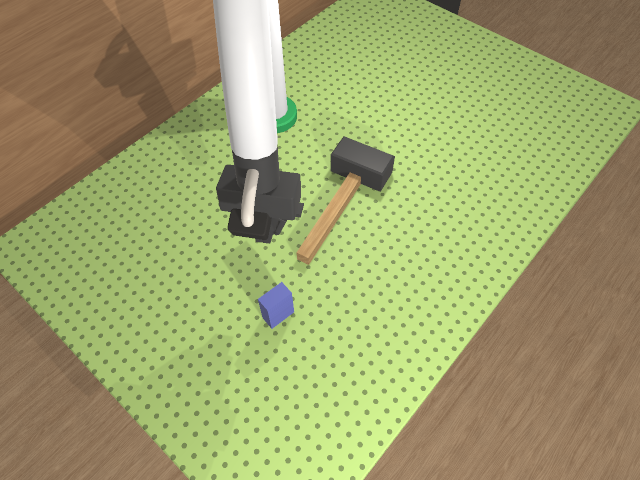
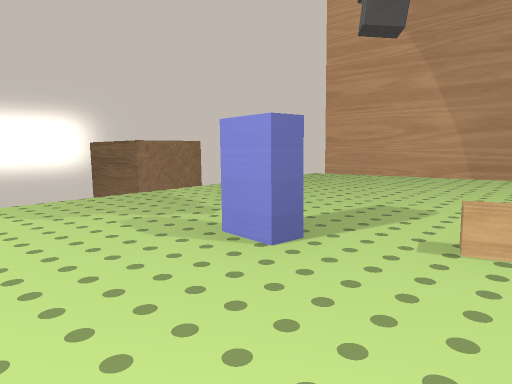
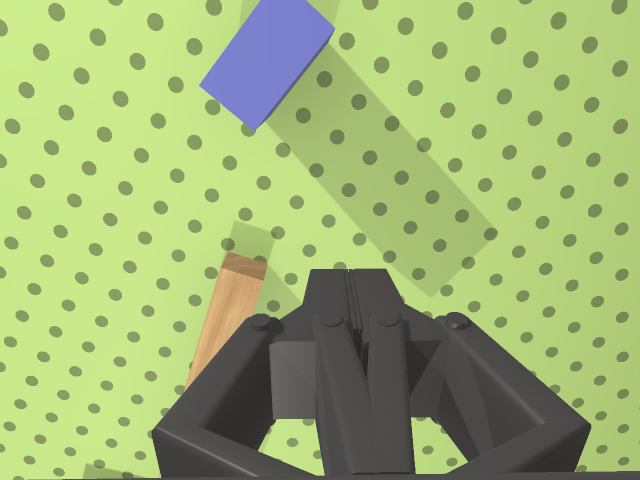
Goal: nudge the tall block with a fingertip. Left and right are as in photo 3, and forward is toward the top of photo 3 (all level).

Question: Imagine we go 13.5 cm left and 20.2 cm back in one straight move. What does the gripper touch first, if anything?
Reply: Nothing
